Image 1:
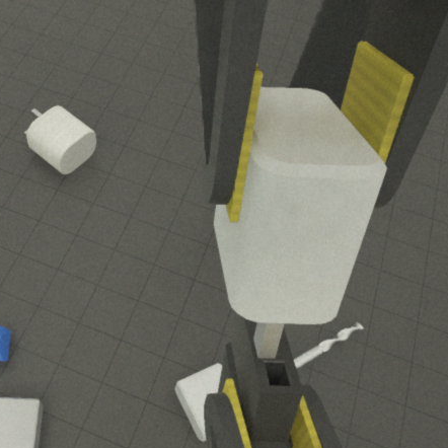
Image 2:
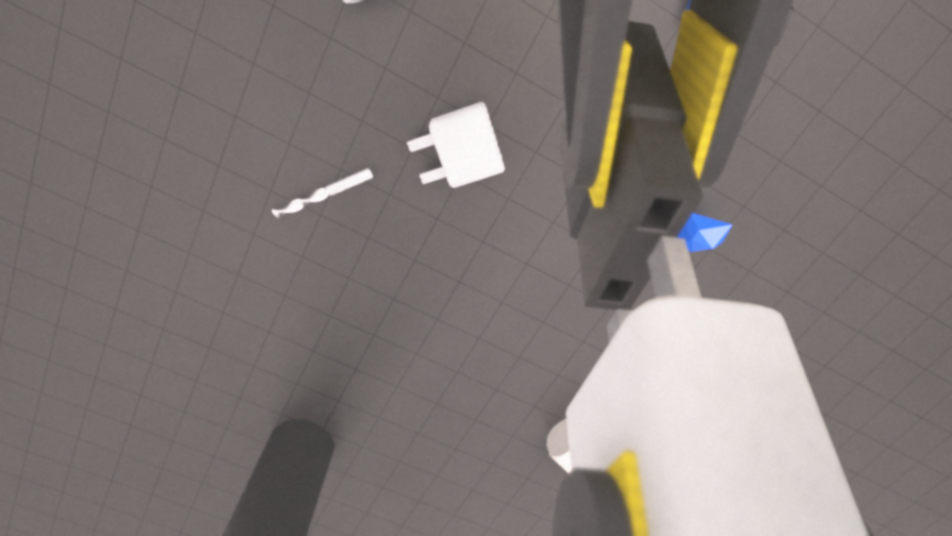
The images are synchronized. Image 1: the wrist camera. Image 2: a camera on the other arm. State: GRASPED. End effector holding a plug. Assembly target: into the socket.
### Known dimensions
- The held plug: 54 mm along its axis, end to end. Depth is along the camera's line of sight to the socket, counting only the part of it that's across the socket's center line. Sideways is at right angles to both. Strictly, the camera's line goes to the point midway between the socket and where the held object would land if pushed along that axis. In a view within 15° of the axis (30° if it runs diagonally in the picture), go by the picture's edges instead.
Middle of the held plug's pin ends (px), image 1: (255, 318)
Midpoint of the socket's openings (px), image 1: (268, 339)
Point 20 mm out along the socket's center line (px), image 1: (283, 277)
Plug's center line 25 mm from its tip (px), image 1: (273, 239)
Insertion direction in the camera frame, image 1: [-0.01, 0.81, 0.59]
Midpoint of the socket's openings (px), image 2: (636, 257)
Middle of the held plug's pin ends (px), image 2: (641, 285)
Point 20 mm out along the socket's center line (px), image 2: (656, 353)
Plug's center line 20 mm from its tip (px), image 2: (660, 381)
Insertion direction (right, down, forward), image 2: [0.03, -0.78, 0.63]
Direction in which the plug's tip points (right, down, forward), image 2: [0.03, -0.78, 0.63]
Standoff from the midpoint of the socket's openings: 2.1 mm
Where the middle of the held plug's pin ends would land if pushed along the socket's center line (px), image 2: (639, 276)
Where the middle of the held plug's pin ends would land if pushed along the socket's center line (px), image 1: (254, 324)
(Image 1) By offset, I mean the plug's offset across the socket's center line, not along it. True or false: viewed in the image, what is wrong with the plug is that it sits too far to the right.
False
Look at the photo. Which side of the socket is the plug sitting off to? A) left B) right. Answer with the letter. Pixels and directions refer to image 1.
A
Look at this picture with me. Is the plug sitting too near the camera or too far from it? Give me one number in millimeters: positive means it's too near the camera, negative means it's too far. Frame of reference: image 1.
-4.2 mm
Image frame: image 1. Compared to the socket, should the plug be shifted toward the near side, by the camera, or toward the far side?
Toward the near side, 4.2 mm.
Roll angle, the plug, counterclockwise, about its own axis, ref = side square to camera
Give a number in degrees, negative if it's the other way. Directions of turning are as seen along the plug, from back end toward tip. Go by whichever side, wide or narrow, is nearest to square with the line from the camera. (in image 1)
17.8
